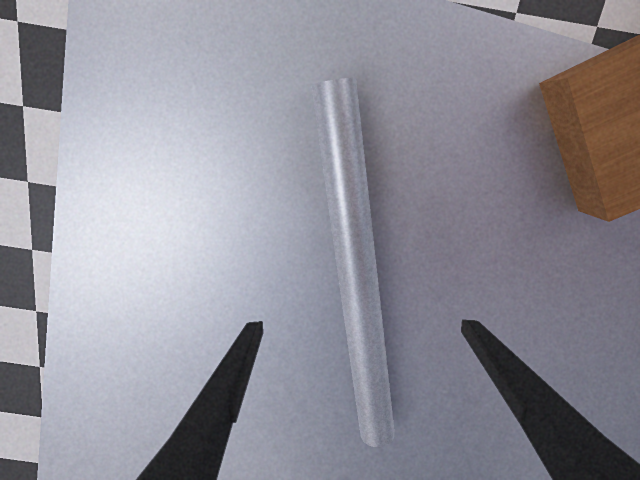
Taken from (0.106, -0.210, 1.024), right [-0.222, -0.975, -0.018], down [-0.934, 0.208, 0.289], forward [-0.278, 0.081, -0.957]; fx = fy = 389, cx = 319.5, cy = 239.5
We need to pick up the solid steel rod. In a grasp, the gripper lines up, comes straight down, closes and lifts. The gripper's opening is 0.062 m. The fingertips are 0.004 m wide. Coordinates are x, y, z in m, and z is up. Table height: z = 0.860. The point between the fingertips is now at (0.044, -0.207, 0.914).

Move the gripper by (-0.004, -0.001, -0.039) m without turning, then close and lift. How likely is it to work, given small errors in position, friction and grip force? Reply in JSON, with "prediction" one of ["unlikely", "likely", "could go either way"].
{"prediction": "unlikely"}

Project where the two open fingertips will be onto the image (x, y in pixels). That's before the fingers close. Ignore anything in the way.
(283, 287) and (433, 286)

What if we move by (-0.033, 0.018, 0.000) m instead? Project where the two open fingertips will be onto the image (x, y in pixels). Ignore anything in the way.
(237, 421) and (418, 421)

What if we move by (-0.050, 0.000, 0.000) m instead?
(300, 450) and (478, 450)
